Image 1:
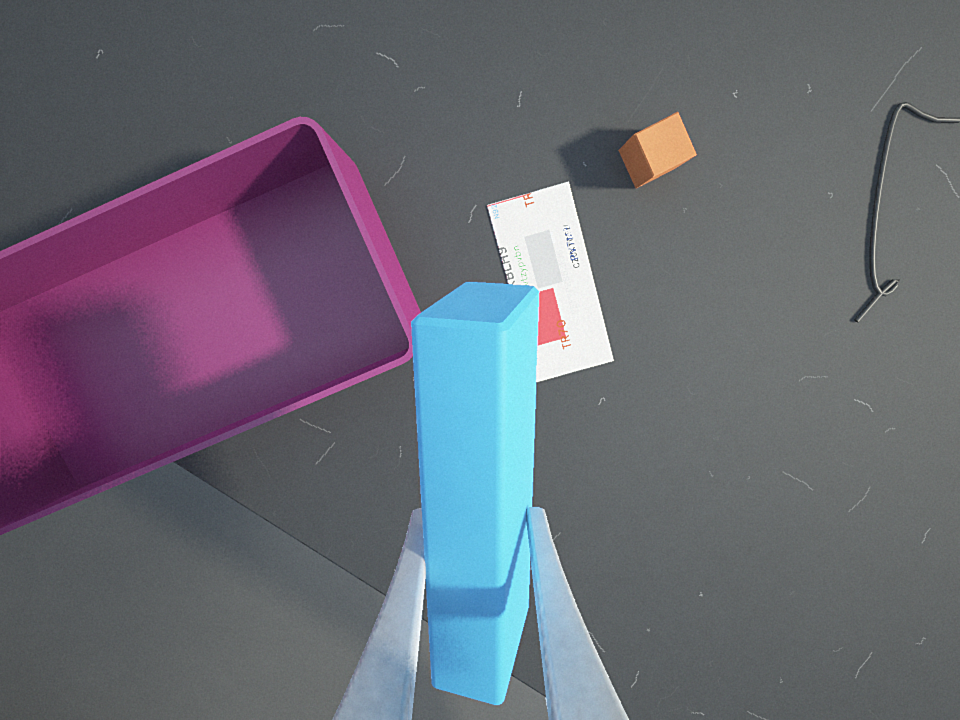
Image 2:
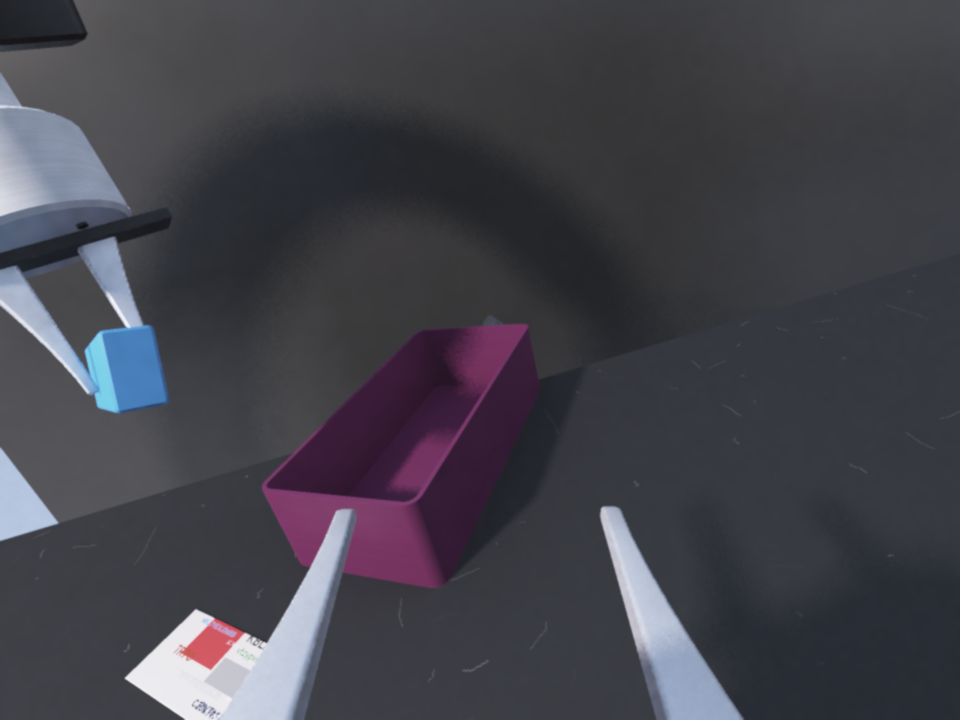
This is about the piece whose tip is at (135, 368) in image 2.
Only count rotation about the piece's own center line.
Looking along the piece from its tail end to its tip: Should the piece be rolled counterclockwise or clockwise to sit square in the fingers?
Clockwise
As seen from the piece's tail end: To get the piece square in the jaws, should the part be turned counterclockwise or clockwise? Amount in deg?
16.9° clockwise
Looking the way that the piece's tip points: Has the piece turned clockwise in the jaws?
No
